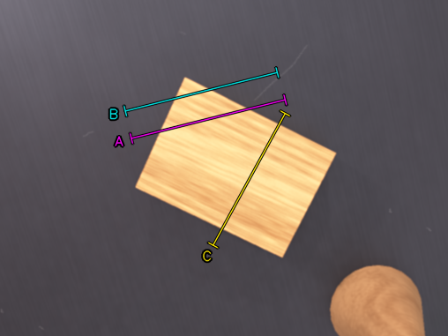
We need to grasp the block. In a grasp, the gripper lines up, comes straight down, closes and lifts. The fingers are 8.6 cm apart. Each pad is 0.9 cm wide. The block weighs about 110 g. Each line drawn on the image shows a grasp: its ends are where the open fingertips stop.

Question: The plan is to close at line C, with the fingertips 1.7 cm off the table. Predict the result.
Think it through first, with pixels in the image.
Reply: Open fingertips: (213, 245) and (285, 113)
Way in: clear.
The fingers overlap it by 1.7 cm from their tips.
Width at the pads: 6.2 cm
Once gripped, the pads press on it head-on.
Weight: about 110 g
Center of mass: (236, 167), 0.9 cm horizontally from the middle of where it's gripped
The pads can hold that.
Answer: It's held firmly, and lifts cleanly.
